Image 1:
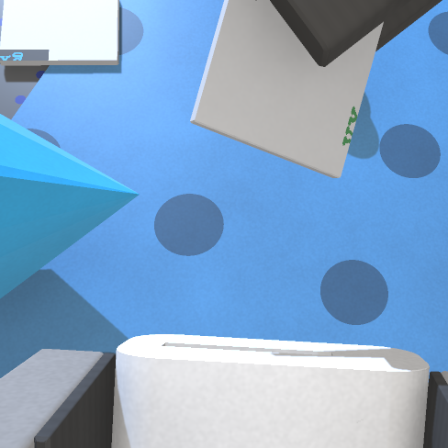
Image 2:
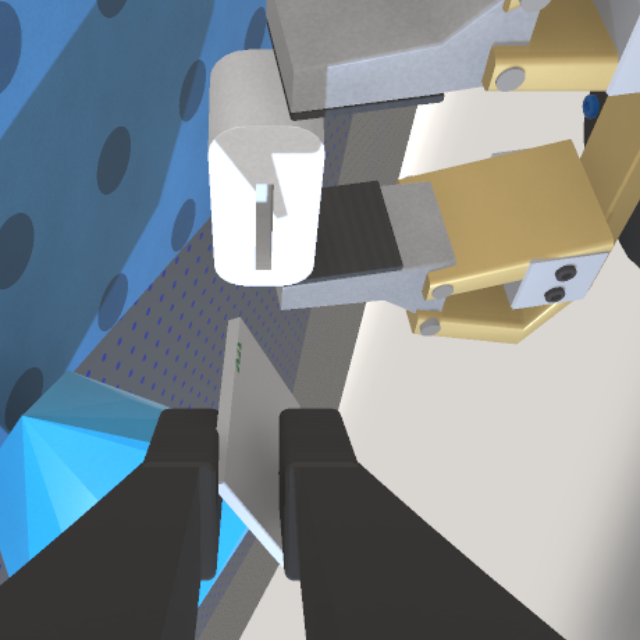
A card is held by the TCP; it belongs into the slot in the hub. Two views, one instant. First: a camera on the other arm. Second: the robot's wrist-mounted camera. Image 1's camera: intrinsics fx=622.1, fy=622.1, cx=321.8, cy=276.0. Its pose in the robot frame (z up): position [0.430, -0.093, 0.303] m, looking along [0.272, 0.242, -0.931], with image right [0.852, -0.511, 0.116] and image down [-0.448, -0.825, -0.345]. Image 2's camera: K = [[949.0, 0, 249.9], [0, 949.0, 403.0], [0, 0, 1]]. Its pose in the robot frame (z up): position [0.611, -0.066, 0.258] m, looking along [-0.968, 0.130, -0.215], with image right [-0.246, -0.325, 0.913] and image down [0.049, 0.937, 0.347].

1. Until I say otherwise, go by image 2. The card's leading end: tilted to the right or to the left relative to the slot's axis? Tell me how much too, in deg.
3 degrees right
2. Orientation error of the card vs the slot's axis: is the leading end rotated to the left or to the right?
right
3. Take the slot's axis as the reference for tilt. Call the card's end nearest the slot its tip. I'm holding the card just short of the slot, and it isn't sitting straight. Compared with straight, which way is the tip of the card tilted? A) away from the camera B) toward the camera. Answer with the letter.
A
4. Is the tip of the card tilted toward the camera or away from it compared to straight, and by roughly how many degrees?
Away from the camera, 12°
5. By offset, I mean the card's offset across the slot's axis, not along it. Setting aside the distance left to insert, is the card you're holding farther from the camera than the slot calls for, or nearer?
Nearer
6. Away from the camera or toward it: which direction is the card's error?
Toward the camera.
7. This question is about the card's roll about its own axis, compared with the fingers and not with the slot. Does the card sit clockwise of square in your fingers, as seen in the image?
No
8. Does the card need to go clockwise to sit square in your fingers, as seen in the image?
Yes
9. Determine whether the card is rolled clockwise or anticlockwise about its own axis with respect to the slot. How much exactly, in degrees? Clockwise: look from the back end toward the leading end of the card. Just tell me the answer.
26 degrees anticlockwise
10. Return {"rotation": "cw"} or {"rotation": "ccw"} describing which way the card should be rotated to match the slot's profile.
{"rotation": "cw"}
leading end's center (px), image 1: (269, 152)
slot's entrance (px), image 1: (248, 349)
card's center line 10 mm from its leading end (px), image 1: (287, 86)
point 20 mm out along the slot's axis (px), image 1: (257, 213)
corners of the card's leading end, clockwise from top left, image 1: (189, 122), (194, 121), (340, 178), (333, 178)
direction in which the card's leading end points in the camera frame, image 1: [-0.27, 0.96, -0.02]
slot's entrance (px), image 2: (264, 229)
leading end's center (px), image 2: (266, 364)
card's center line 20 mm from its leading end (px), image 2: (259, 461)
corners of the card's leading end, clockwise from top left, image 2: (228, 319), (240, 316), (300, 405), (289, 407)
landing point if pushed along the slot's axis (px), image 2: (264, 225)
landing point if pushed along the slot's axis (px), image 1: (256, 349)
